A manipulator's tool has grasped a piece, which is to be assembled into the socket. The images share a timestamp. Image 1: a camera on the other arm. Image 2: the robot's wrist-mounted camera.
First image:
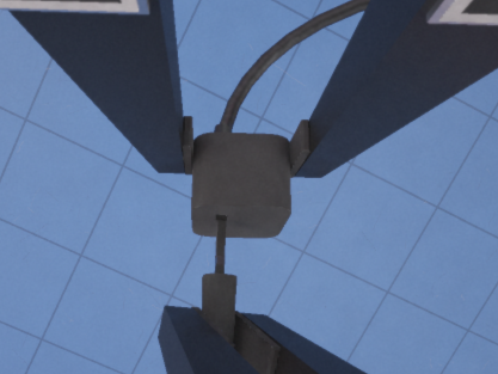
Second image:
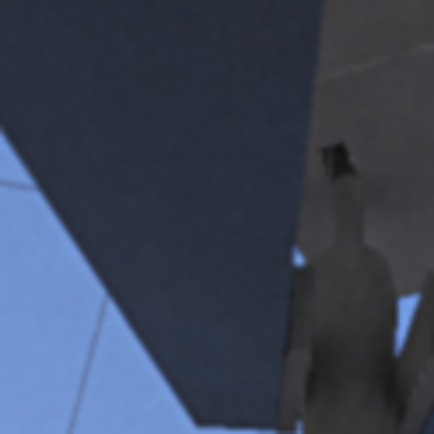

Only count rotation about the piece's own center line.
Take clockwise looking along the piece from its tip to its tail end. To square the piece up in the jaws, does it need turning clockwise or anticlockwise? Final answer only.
anticlockwise

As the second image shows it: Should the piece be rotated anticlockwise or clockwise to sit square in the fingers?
clockwise

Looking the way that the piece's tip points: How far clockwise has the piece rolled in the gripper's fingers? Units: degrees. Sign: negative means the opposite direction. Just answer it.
-19
